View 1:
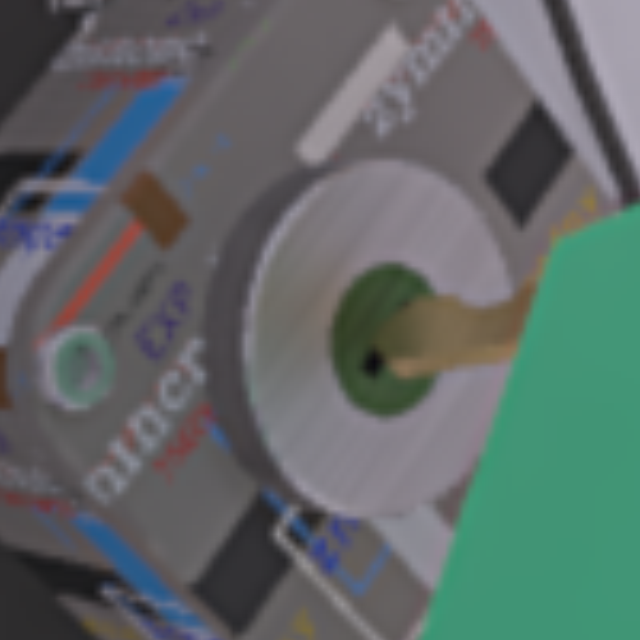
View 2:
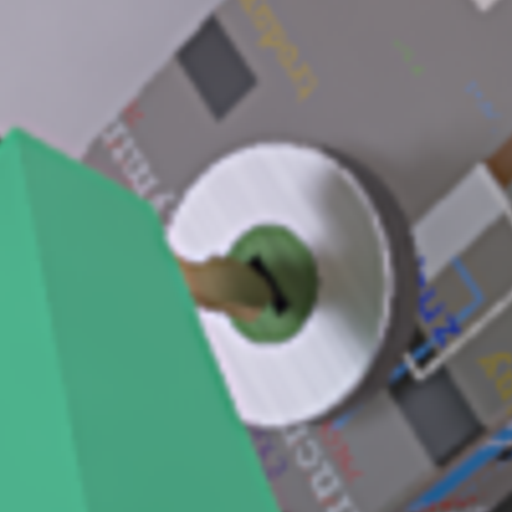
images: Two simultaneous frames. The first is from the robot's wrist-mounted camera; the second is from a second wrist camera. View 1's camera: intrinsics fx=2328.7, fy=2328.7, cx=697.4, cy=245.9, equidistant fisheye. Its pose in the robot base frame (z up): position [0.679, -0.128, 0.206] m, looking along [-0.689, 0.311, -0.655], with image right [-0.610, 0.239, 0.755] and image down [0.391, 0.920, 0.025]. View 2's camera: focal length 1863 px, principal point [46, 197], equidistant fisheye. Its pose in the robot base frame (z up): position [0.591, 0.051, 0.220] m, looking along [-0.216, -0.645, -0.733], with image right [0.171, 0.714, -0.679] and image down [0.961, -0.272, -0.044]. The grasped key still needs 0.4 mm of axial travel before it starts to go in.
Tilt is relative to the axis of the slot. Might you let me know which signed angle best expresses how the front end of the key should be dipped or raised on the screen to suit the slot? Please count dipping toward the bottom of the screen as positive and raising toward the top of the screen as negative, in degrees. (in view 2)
-11°
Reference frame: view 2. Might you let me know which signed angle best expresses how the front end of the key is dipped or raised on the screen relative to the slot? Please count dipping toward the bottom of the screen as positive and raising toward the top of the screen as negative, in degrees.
+11°
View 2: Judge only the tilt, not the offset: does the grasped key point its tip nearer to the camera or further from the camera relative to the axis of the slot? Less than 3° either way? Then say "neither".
Nearer
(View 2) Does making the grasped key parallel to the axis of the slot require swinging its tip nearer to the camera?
No
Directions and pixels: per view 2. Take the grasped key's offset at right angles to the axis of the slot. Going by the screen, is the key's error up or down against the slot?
The error is down on the screen.
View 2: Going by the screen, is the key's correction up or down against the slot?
The correction is up on the screen.
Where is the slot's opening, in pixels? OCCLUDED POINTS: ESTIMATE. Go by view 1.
[389, 340]
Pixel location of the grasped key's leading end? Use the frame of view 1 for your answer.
[382, 341]
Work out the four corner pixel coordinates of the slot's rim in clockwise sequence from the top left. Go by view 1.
[405, 298], [419, 315], [372, 382], [358, 365]
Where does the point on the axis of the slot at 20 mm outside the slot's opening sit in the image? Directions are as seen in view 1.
[554, 353]
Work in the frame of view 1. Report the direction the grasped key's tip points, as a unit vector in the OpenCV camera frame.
[-0.84, 0.14, 0.52]
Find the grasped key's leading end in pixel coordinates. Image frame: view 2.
[264, 295]
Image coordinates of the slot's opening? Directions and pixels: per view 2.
[267, 284]
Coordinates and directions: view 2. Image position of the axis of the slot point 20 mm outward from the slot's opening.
[151, 283]
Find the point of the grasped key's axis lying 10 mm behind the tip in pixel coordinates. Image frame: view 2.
[199, 277]
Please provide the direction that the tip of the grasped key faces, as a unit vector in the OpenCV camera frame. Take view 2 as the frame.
[0.76, 0.22, 0.61]
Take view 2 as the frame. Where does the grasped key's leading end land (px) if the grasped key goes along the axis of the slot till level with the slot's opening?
[266, 295]
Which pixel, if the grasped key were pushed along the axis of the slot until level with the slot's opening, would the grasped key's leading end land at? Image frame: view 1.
[379, 340]
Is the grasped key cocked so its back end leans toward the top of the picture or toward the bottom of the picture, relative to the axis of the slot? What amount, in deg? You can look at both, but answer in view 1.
Up, 11°
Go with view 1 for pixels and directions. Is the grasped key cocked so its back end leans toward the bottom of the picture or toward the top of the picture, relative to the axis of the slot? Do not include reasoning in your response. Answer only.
Up
